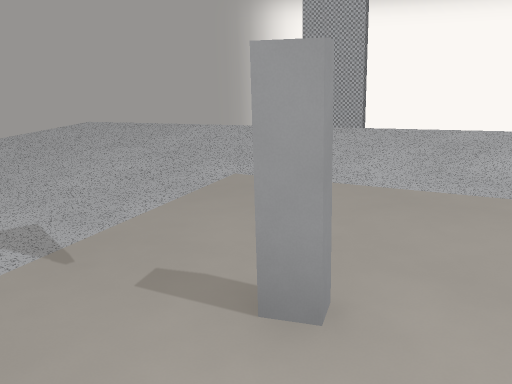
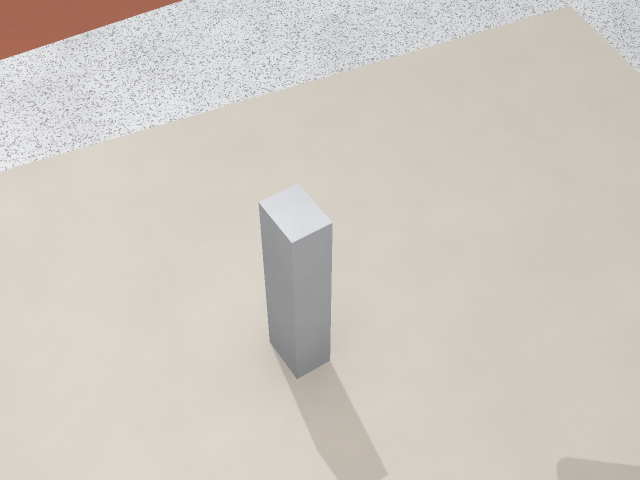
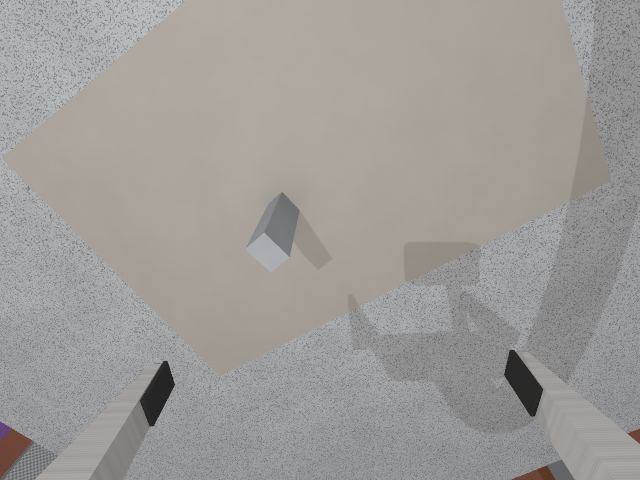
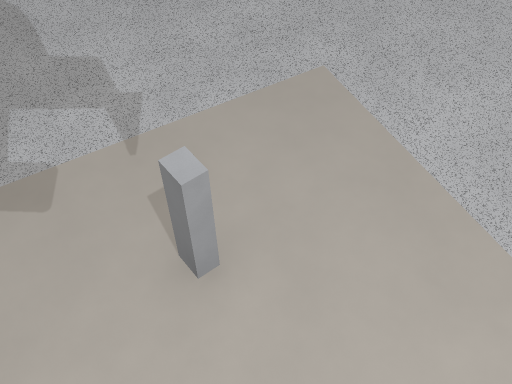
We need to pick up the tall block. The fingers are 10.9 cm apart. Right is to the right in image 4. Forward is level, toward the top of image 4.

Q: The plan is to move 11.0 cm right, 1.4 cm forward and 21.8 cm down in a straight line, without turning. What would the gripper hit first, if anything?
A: The tall block
